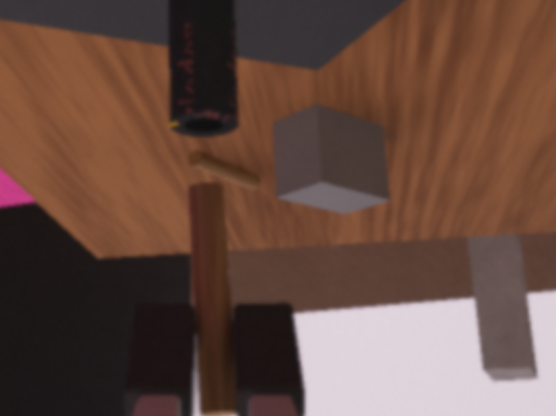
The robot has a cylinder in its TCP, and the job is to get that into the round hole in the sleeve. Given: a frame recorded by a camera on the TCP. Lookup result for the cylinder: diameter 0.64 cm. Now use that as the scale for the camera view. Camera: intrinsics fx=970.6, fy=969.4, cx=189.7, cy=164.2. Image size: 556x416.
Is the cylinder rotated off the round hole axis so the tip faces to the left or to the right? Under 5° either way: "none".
none

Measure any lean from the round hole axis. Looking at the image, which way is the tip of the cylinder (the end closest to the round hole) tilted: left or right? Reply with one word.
left

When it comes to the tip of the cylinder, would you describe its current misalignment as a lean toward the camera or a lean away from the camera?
Away

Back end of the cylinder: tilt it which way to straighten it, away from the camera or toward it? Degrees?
Away from the camera, 3°

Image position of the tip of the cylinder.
(205, 188)

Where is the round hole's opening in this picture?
(204, 125)

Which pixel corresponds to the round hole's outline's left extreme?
(184, 125)

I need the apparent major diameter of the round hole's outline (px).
41 px

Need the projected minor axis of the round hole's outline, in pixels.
15 px

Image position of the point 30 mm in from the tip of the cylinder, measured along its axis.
(215, 356)

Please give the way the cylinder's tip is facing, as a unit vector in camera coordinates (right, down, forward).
[-0.05, -0.92, 0.38]

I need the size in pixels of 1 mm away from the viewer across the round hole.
2.0

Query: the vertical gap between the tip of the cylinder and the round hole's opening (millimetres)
12 mm

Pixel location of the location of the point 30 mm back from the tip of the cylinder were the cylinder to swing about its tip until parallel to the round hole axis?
(209, 358)

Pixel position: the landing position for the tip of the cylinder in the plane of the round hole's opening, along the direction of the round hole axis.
(204, 124)

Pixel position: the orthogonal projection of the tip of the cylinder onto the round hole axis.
(205, 188)
